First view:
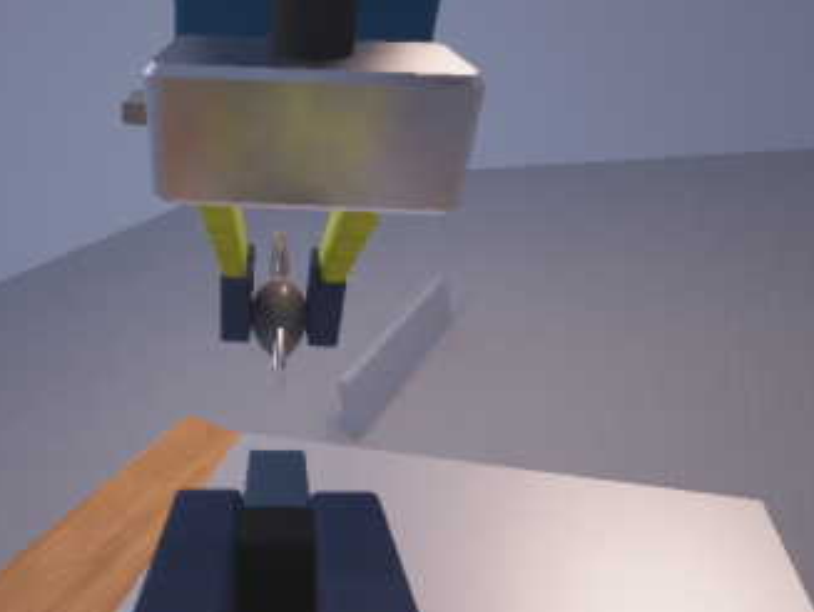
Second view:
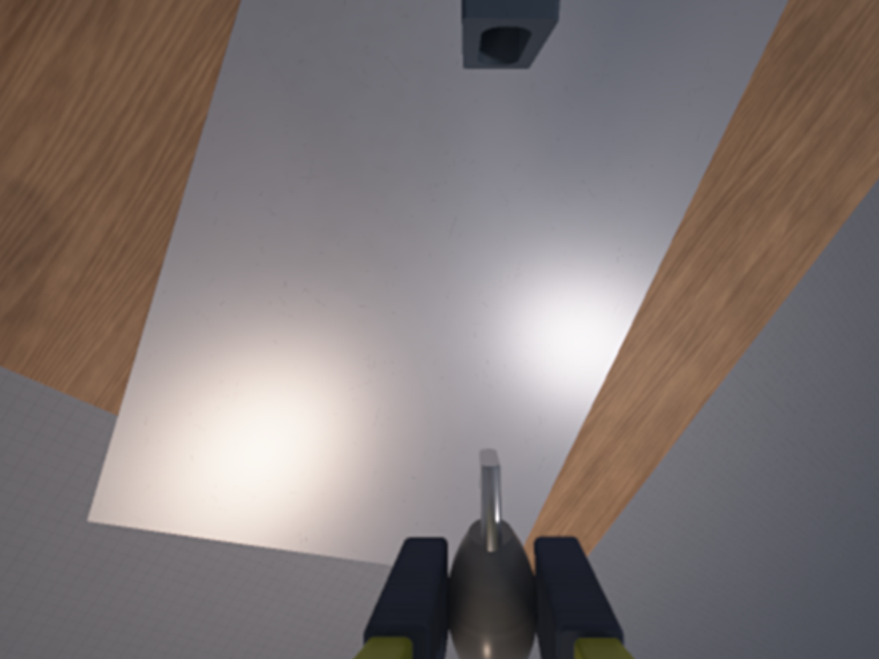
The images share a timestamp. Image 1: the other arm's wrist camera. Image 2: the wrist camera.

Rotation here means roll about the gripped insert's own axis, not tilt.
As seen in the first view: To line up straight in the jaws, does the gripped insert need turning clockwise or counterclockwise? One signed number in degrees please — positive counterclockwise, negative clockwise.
-3

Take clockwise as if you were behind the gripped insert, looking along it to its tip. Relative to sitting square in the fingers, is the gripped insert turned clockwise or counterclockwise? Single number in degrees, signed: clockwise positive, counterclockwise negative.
3
